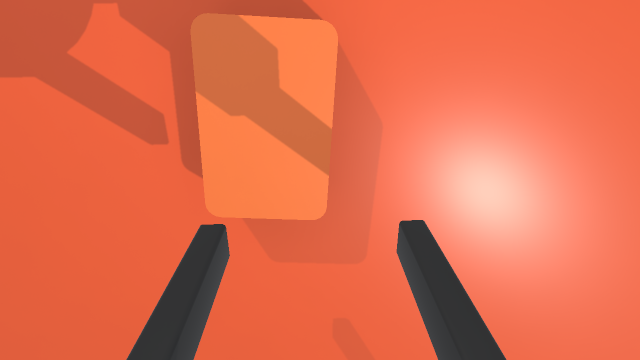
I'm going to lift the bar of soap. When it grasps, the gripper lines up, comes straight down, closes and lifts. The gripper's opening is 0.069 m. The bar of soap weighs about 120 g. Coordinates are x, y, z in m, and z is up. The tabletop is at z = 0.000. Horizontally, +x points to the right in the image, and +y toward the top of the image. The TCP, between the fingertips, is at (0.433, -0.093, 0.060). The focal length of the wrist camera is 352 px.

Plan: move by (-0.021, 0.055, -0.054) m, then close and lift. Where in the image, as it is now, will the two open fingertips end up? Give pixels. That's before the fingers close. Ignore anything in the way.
(196, 83) and (338, 81)

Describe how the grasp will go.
It's held firmly, and lifts cleanly.

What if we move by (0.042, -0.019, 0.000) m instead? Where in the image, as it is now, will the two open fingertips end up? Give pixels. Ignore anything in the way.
(331, 275) and (489, 272)

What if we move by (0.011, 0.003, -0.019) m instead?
(260, 211) and (411, 208)

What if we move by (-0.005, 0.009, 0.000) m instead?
(214, 221) and (387, 218)

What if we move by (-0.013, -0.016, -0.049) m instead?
(227, 215) and (351, 213)

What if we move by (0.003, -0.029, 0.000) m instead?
(240, 296) and (397, 292)

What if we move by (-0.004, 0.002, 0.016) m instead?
(208, 259) and (397, 254)

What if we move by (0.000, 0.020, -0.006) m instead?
(226, 189) and (398, 185)

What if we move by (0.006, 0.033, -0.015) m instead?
(243, 150) and (411, 148)
